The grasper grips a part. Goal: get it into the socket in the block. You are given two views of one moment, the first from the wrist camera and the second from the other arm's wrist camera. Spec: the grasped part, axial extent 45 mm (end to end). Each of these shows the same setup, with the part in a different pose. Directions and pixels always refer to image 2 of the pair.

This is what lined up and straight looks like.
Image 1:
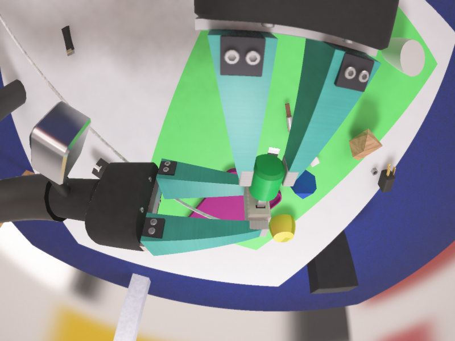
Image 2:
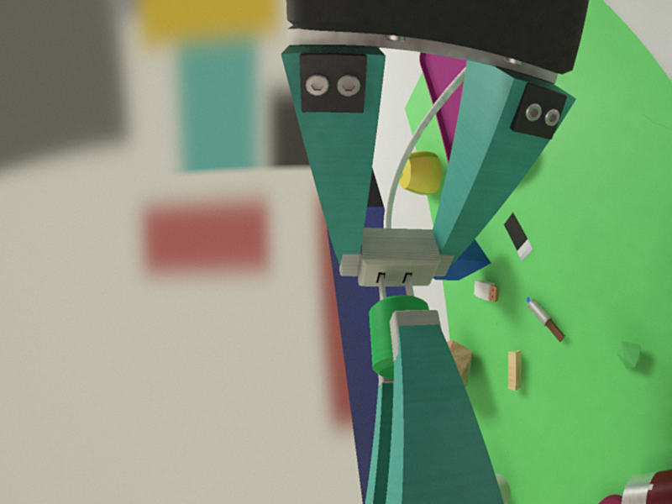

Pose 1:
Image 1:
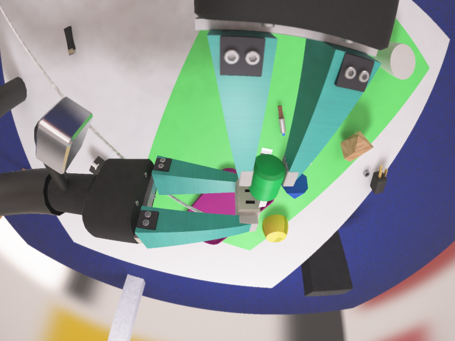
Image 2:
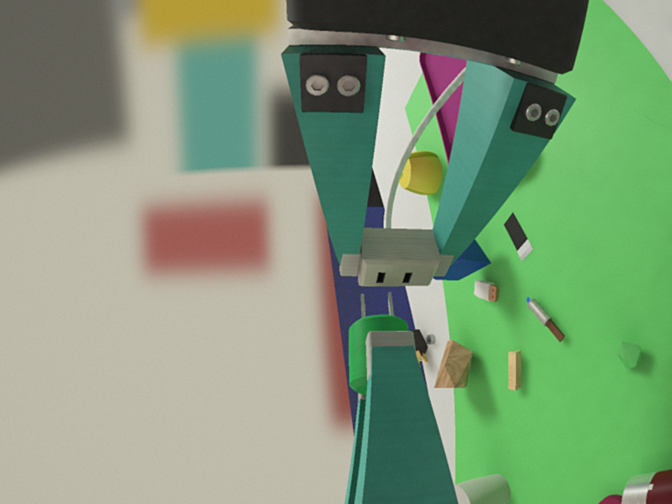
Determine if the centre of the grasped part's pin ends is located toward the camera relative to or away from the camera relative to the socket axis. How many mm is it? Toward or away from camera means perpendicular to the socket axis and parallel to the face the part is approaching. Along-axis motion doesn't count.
6 mm away

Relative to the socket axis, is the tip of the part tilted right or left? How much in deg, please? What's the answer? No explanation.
1° right

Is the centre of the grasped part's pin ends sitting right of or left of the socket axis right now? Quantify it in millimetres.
9 mm left

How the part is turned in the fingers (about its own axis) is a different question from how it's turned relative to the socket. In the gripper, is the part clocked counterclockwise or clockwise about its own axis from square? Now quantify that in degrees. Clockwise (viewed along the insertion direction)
9° counterclockwise

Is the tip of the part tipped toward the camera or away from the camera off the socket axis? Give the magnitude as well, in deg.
2° away
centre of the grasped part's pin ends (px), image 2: x=376, y=296
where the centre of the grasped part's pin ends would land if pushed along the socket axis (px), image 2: x=375, y=287

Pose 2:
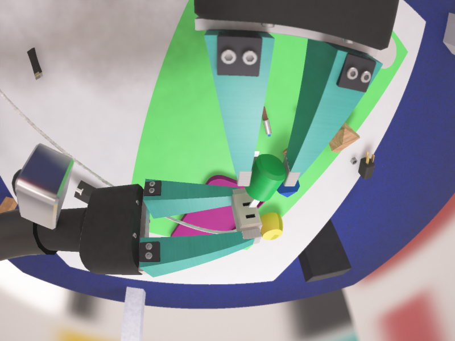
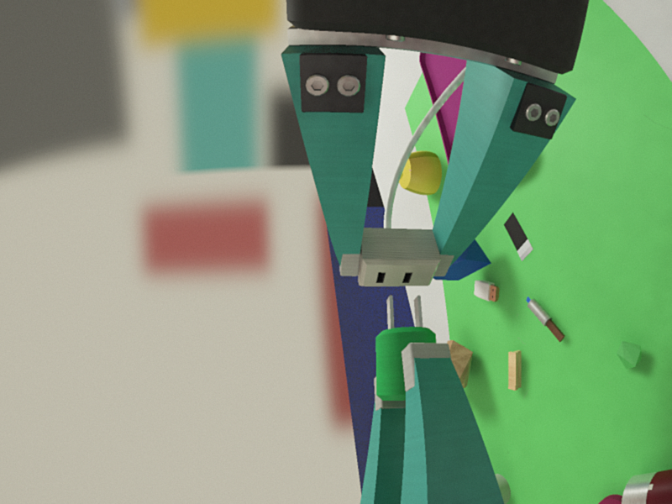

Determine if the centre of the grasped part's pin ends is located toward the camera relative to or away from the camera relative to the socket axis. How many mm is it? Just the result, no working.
1 mm away

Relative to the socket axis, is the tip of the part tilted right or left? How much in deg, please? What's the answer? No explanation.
5° right

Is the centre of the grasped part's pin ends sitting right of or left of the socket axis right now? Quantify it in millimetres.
3 mm right

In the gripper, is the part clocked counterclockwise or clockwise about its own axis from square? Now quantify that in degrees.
10° counterclockwise

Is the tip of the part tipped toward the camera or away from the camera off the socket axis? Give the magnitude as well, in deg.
14° toward
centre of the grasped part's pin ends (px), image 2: x=403, y=297
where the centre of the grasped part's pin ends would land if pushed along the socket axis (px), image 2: x=400, y=278

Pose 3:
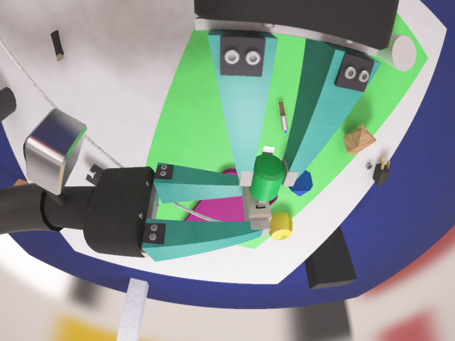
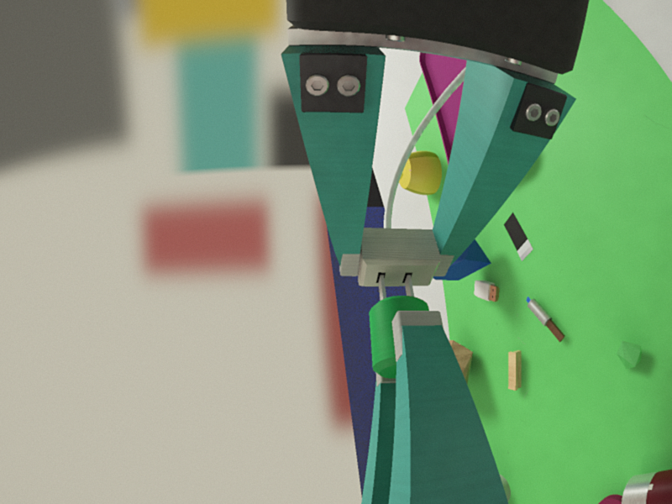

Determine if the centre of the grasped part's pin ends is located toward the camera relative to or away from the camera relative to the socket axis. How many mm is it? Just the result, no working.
0 mm

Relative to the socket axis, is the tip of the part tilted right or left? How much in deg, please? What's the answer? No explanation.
0°

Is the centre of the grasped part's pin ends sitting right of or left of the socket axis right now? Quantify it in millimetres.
0 mm

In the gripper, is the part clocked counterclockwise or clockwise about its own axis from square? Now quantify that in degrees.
3° counterclockwise

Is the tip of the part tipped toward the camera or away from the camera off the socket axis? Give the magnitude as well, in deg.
0°
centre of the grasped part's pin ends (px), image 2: x=394, y=278
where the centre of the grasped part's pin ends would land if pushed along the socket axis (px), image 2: x=394, y=278

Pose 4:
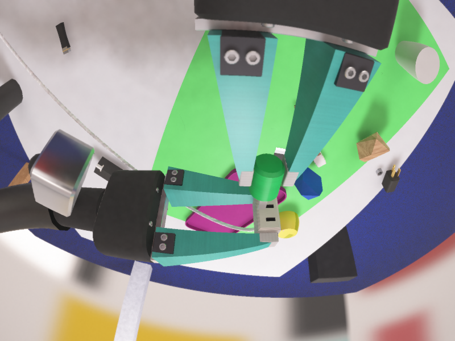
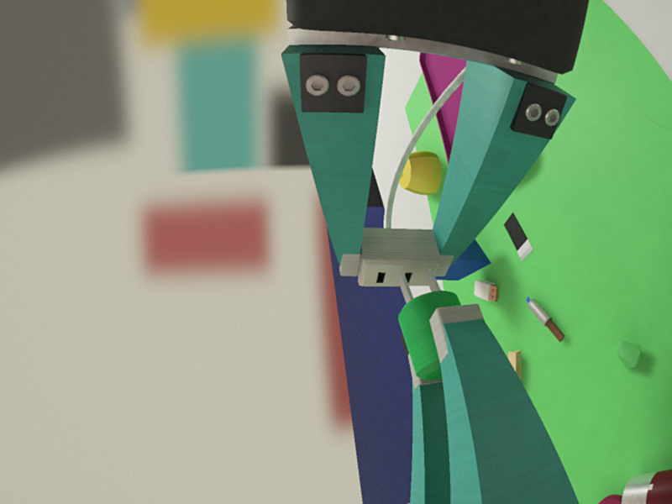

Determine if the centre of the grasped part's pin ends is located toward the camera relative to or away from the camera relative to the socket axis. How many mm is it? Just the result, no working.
6 mm toward

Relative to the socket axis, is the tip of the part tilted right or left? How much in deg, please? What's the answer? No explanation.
10° left

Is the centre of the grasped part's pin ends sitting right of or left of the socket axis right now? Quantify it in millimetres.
9 mm right

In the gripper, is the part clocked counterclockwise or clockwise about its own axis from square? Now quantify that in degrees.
3° counterclockwise

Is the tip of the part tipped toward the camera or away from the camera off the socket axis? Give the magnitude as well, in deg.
3° toward
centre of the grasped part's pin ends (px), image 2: x=414, y=274
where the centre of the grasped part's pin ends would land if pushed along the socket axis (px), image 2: x=412, y=266

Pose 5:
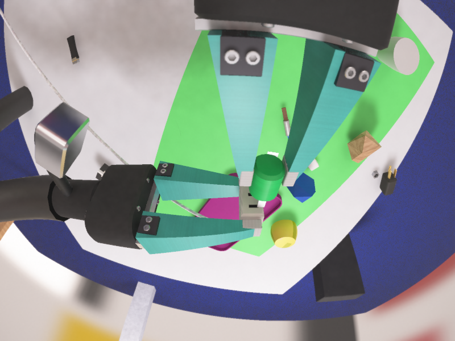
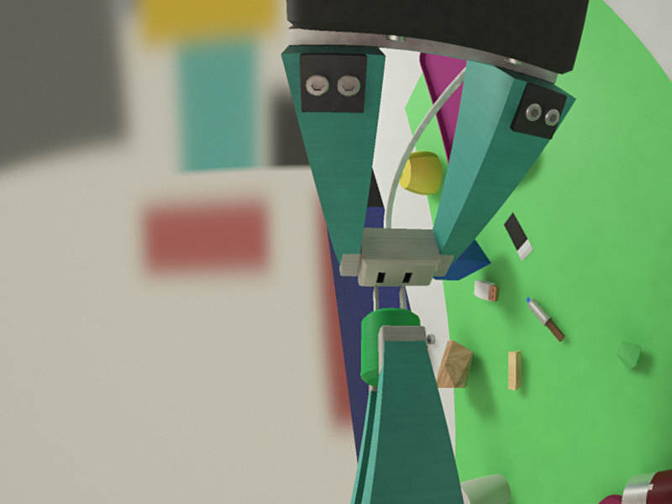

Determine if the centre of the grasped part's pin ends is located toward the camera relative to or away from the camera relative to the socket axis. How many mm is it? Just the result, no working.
5 mm away

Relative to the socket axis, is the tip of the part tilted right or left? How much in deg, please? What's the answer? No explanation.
3° right

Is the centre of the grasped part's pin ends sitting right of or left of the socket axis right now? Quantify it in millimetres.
3 mm left

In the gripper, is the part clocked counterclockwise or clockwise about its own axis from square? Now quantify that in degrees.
0°

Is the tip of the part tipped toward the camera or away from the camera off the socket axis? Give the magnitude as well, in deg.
1° toward
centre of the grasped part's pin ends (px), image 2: x=388, y=288
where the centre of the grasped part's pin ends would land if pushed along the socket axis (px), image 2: x=388, y=284
